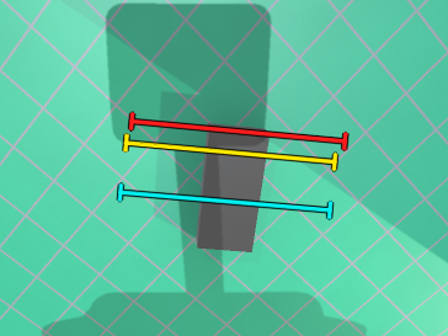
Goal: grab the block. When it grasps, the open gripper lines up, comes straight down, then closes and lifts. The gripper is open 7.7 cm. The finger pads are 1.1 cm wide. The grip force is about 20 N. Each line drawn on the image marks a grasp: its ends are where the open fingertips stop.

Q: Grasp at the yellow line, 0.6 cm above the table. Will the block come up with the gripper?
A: Yes
